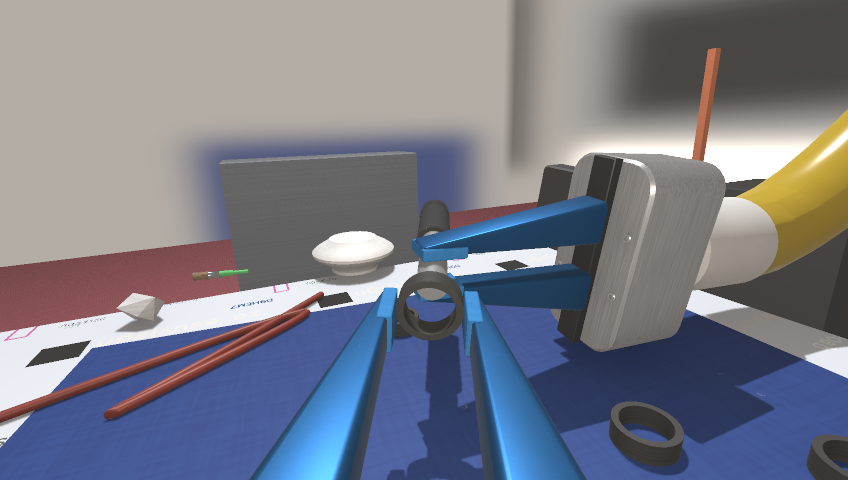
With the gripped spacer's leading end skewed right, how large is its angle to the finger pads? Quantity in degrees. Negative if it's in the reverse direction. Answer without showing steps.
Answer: 1.8
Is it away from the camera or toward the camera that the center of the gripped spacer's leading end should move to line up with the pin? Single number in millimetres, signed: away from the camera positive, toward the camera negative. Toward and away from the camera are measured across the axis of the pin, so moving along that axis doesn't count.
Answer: -5.6
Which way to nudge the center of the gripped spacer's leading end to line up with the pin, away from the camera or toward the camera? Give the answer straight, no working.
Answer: toward
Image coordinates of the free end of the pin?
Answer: (432, 285)
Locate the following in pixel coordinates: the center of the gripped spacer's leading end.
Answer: (430, 299)
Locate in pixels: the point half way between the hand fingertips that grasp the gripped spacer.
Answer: (430, 306)
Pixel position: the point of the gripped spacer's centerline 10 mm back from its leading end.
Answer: (429, 311)
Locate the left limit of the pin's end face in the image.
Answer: (415, 285)
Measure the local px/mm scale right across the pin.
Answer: 2.2
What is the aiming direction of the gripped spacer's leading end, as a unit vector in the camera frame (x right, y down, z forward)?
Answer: [0.07, -0.35, 0.94]
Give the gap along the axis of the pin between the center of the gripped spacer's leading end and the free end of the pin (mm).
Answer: 2.6 mm
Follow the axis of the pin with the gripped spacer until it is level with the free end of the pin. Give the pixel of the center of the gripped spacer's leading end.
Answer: (431, 297)
